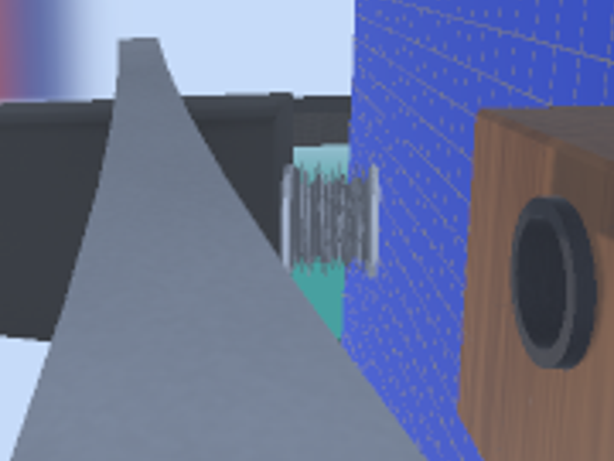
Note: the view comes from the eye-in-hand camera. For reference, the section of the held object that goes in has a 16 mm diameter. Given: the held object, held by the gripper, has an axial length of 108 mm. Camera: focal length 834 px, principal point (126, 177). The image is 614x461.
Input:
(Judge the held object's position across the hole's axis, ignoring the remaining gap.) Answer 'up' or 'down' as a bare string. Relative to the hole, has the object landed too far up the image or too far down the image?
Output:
up
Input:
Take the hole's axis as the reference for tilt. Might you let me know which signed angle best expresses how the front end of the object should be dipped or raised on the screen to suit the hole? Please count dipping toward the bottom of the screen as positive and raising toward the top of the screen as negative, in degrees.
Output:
-2°
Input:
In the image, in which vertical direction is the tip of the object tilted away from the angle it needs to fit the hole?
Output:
Down
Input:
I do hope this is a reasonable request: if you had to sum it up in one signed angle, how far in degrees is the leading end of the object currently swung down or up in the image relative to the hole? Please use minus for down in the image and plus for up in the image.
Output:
-2°
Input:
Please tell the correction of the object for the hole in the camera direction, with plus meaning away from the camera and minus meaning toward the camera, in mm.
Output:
-5.2 mm
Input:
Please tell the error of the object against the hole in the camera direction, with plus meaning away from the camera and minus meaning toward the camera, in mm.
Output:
+5.2 mm
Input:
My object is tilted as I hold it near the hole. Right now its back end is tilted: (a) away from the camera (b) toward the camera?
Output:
a
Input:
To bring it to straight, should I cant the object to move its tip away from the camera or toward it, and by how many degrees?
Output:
Tip away from the camera, 8°
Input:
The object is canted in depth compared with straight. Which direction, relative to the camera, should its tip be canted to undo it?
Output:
Away from the camera
